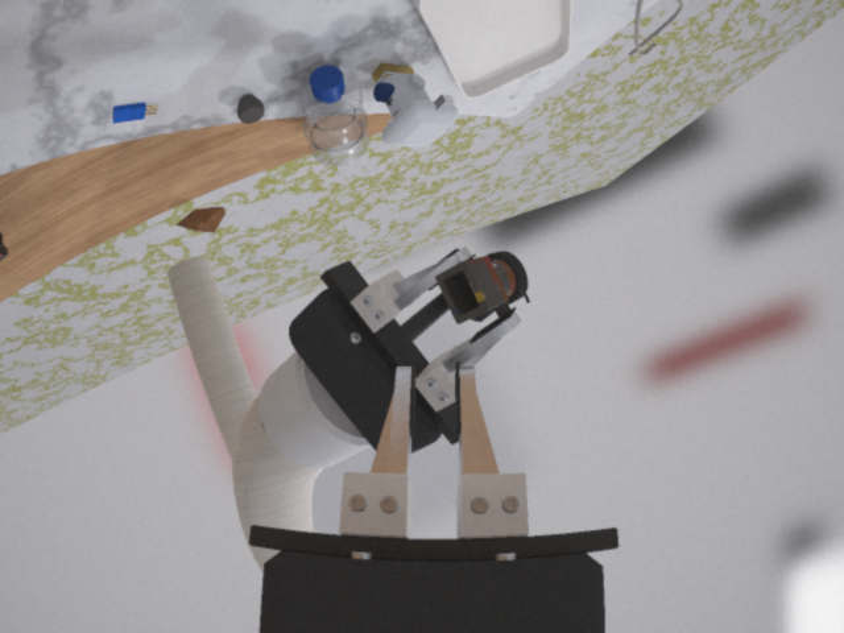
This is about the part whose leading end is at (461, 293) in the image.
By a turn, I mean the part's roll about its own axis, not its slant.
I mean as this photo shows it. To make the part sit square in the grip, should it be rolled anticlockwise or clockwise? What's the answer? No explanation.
Anticlockwise
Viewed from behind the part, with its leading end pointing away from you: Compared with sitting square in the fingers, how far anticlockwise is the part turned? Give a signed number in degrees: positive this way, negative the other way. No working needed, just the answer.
+9
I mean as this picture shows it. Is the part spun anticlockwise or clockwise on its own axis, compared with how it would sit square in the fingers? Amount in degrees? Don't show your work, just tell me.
9 degrees clockwise
